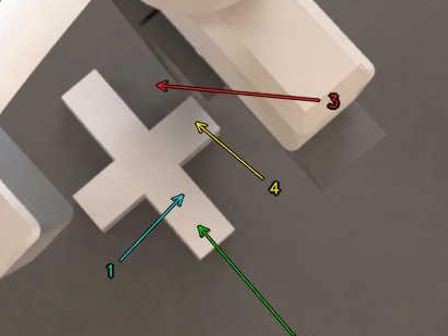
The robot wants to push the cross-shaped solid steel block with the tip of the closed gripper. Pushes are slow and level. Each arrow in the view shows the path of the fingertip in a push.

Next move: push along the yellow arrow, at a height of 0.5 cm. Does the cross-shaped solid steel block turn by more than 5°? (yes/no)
yes
